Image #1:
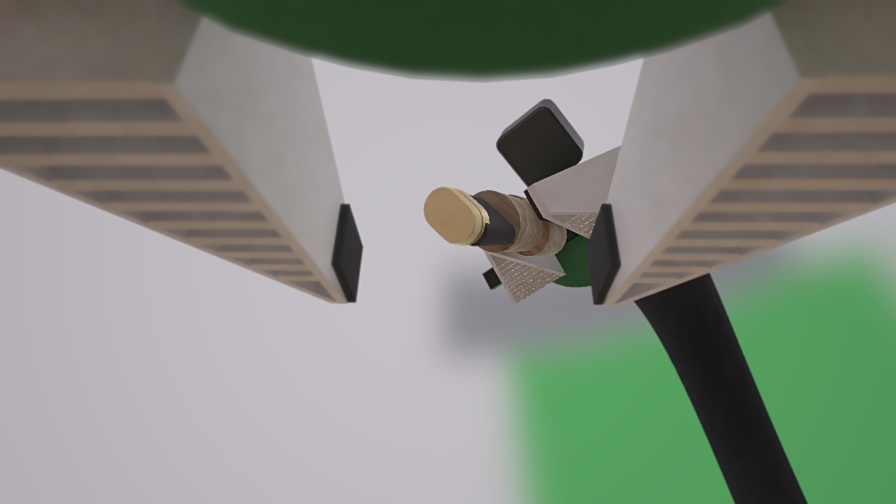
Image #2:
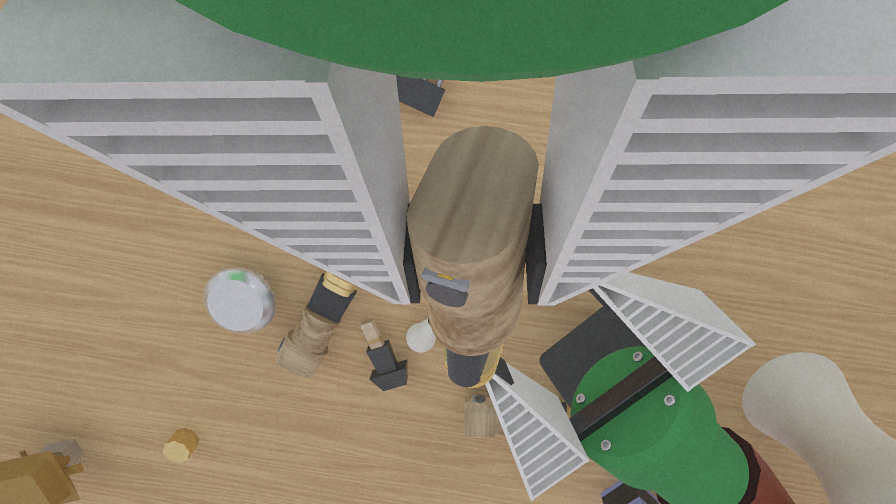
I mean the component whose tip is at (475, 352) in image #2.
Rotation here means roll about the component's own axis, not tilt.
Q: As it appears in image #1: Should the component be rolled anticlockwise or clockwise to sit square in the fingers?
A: clockwise
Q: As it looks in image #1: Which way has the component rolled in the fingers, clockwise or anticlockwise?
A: anticlockwise
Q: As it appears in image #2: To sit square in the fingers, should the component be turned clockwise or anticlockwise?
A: anticlockwise
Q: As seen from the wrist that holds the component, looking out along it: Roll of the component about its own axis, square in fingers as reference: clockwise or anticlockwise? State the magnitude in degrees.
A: clockwise, 18.9°
